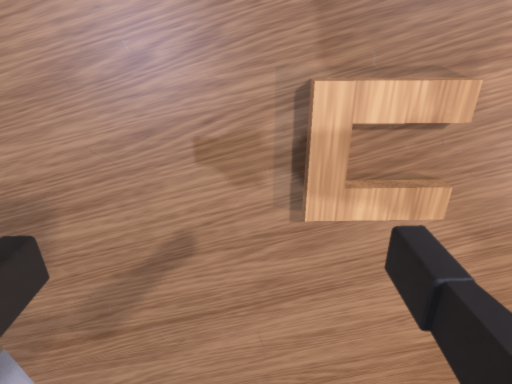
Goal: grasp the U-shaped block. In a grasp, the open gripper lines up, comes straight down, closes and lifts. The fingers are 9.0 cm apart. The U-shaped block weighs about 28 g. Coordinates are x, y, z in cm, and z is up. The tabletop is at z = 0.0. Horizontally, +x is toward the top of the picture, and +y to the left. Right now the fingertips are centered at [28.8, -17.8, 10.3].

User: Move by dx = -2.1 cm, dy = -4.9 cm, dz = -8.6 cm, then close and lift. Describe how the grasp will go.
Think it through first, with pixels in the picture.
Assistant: Open fingertips: [241, 189] and [409, 185]
Their height above the table: 1.7 cm
Way in: clear.
Between the pads: nothing. They close 0.5 cm short of it.
Answer: The fingers miss it, and close on air.
